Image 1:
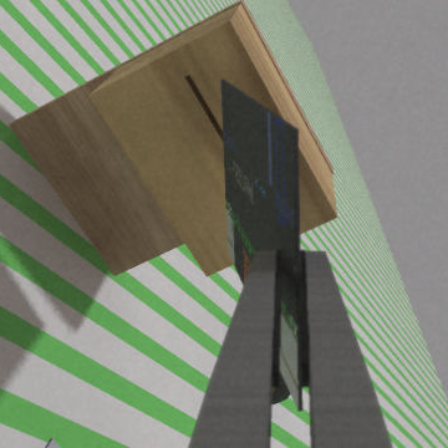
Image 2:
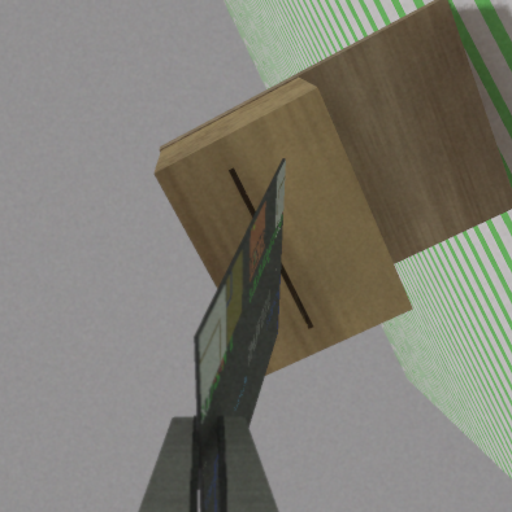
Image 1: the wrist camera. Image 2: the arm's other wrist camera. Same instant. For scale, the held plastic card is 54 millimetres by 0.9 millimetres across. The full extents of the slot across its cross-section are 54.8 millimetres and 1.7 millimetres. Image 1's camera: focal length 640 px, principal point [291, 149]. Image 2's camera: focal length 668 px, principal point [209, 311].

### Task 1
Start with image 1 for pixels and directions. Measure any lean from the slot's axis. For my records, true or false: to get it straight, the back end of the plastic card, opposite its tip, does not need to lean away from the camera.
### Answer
False
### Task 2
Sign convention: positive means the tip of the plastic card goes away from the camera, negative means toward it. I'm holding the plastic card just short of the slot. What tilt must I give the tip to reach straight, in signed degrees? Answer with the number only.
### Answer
-12
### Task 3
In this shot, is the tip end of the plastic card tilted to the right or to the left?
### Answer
It's tilted to the left.
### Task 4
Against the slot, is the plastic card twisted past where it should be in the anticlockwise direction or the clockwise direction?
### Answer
clockwise
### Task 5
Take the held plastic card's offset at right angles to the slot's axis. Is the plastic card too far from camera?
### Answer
Yes
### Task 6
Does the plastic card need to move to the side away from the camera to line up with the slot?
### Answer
No
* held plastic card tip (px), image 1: [225, 167]
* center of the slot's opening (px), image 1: [231, 151]
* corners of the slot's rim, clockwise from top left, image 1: [185, 79], [190, 76], [273, 218], [269, 220]
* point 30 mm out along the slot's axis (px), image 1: [220, 190]
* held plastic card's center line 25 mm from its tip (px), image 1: [239, 188]
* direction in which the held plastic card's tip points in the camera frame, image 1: [-0.25, -0.20, 0.95]
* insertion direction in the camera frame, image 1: [0.01, -0.35, 0.94]
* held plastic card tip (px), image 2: [280, 251]
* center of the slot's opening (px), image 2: [273, 252]
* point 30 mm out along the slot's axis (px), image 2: [285, 290]
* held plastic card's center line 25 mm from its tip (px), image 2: [264, 295]
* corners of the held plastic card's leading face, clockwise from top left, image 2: [282, 163], [285, 163], [278, 328], [275, 328]
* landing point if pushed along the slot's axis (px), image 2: [277, 244]
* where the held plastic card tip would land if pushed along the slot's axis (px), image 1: [228, 158]
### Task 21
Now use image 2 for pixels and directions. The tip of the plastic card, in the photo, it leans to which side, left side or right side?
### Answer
right
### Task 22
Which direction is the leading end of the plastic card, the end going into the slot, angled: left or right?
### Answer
right
